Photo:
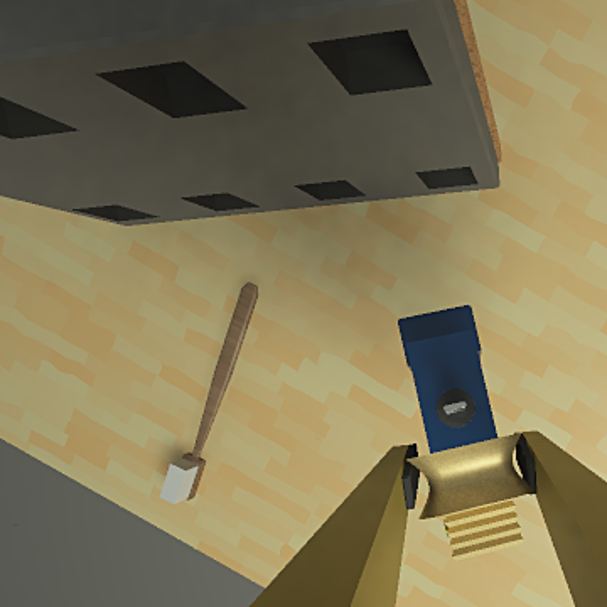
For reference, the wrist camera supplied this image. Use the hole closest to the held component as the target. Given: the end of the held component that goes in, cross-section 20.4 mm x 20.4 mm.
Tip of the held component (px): (436, 321)
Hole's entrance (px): (375, 66)
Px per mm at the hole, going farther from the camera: 2.5
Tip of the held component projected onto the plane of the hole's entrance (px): (416, 96)
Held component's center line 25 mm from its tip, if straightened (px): (444, 404)
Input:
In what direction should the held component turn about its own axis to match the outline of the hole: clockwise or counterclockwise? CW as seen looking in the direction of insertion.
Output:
Counterclockwise
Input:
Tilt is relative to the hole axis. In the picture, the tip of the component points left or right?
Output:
left
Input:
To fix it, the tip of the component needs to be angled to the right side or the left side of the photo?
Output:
It needs to be angled to the right side.
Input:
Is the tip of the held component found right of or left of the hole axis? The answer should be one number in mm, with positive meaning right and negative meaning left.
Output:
+9.4
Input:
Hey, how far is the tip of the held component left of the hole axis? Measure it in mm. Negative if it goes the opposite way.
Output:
-9.4
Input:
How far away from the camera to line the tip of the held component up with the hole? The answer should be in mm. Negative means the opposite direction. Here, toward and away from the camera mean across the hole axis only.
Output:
-13.6
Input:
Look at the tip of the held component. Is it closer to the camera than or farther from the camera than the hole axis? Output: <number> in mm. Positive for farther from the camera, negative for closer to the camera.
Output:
+13.6
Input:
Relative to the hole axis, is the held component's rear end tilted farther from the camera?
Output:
No
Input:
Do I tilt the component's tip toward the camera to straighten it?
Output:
Yes.
